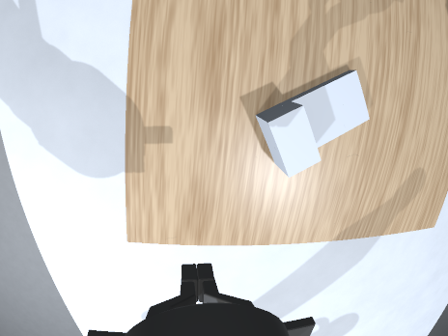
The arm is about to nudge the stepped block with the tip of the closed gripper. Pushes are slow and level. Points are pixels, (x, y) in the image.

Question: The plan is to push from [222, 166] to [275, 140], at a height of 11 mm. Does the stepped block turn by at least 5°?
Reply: No.
